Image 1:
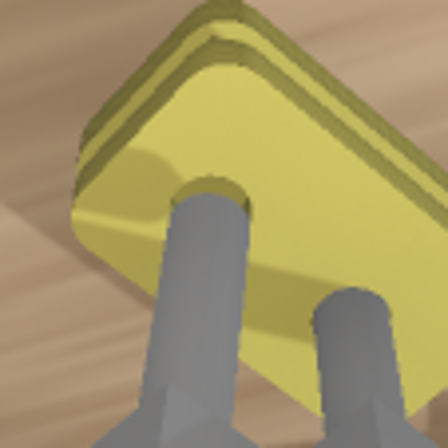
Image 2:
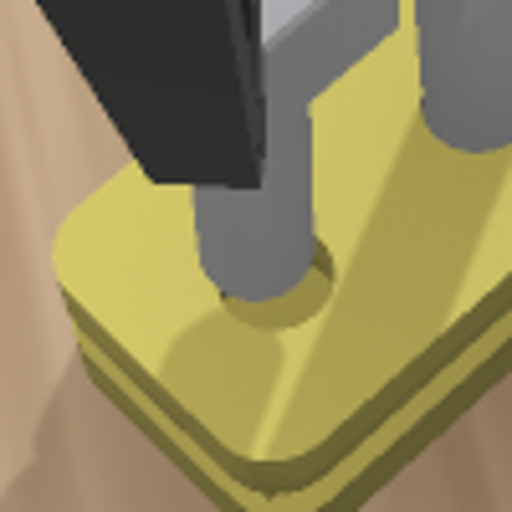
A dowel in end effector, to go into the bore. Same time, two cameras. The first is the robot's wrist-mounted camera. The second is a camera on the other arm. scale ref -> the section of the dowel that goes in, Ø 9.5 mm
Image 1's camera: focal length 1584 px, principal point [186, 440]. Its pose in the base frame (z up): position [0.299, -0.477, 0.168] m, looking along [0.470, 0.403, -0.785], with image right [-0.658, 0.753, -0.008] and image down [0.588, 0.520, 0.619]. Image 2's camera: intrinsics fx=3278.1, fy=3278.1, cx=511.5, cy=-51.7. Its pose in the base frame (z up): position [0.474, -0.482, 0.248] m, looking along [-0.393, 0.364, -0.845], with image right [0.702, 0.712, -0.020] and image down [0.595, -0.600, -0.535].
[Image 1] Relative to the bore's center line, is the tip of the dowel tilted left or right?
right

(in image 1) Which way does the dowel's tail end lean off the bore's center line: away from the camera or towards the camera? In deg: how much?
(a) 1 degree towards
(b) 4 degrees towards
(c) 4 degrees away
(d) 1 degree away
c

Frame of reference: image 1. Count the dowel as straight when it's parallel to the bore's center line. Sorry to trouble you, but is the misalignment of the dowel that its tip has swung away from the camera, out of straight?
No

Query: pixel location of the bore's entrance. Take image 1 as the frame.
[210, 212]

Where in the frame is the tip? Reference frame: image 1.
[210, 221]

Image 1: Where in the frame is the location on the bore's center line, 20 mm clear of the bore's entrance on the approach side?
[211, 304]

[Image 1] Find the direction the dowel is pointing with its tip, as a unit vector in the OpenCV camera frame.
[0.08, -0.67, 0.74]

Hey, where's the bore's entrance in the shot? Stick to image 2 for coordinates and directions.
[275, 276]

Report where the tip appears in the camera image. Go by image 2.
[256, 253]

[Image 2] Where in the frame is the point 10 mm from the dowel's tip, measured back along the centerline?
[253, 205]

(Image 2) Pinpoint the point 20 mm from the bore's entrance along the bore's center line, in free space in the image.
[255, 161]

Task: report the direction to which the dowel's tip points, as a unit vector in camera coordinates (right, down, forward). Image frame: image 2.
[-0.04, 0.46, 0.89]

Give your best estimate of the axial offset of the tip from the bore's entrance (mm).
4.2 mm

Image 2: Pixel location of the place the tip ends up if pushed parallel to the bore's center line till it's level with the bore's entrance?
[260, 276]

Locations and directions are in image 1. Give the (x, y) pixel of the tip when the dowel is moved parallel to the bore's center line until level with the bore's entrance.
[210, 203]
